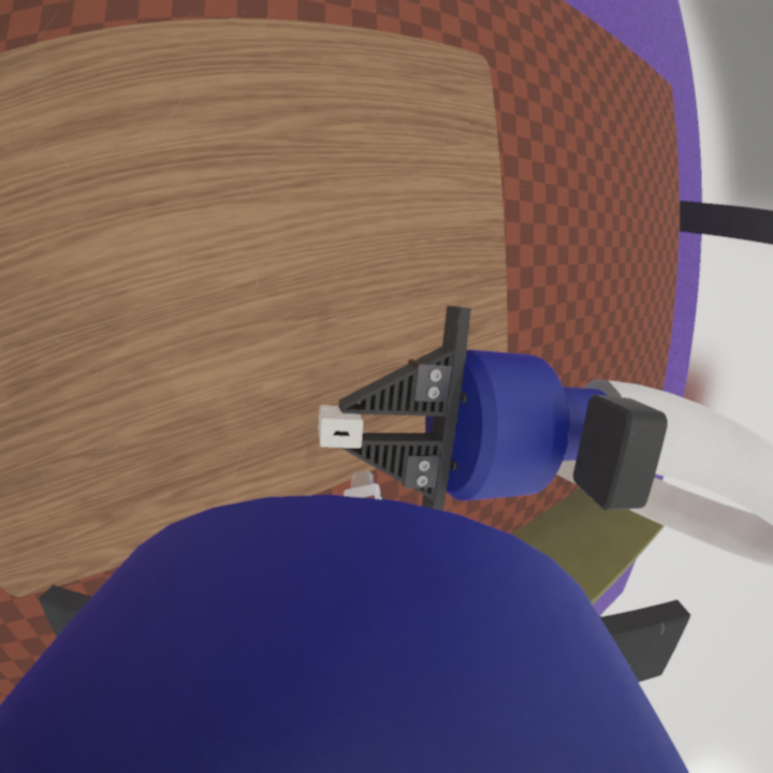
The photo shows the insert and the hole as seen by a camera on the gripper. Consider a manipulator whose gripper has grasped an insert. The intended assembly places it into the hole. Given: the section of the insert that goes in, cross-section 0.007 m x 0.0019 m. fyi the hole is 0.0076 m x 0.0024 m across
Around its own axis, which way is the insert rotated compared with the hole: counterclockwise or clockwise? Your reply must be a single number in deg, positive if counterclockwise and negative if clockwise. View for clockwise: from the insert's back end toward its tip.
19
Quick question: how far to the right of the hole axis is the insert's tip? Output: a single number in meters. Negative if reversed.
0.003
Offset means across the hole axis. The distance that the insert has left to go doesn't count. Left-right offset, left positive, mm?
-3 mm
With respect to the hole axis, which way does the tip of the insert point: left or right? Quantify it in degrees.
right, 8 degrees
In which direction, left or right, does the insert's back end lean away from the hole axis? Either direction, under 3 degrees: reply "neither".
left
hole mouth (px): (341, 433)
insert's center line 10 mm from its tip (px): (361, 487)
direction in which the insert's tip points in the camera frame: [-0.05, -0.26, 0.96]
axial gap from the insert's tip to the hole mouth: 0.046 m
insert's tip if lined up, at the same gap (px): (354, 478)
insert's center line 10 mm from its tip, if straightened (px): (366, 486)
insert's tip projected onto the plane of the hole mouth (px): (347, 429)
